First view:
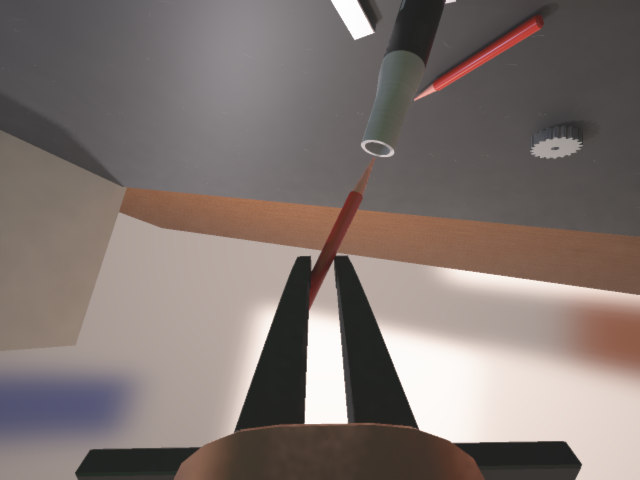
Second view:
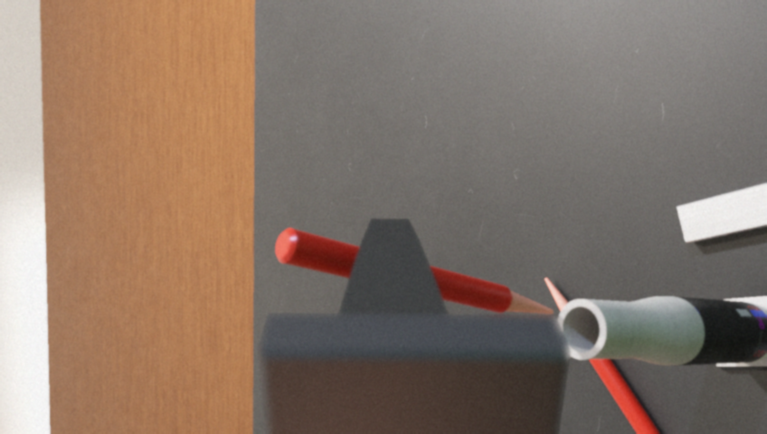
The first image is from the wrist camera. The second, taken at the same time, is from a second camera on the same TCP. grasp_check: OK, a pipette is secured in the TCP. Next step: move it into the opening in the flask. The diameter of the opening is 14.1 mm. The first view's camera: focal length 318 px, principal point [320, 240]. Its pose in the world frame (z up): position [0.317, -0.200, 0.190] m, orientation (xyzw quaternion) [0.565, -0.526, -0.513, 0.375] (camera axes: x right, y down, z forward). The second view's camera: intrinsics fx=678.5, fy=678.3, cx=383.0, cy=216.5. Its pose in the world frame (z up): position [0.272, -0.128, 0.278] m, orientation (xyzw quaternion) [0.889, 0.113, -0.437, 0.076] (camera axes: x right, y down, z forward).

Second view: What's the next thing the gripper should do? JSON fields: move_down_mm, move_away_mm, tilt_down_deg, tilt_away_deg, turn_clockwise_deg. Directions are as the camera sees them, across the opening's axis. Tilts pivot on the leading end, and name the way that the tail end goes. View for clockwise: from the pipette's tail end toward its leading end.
{"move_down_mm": 5.2, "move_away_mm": -11.1, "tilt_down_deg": 7, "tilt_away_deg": 3, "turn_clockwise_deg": 0}
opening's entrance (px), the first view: [377, 148]
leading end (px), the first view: [374, 158]
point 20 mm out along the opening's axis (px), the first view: [366, 183]
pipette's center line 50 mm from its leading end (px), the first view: [337, 235]
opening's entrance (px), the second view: [580, 329]
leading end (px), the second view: [551, 311]
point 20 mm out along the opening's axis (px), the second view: [536, 328]
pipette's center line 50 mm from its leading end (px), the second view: [440, 284]
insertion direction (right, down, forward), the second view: [0.81, 0.11, 0.58]
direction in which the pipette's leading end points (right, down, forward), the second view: [0.77, 0.24, 0.60]
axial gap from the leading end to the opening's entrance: 0 mm
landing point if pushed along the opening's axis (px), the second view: [552, 311]
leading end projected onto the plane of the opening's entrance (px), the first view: [374, 157]
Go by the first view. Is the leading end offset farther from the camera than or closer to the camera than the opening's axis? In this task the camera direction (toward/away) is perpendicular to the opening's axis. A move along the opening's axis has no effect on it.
farther
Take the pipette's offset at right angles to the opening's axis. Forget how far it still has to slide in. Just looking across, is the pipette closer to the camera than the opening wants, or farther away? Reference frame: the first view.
farther away
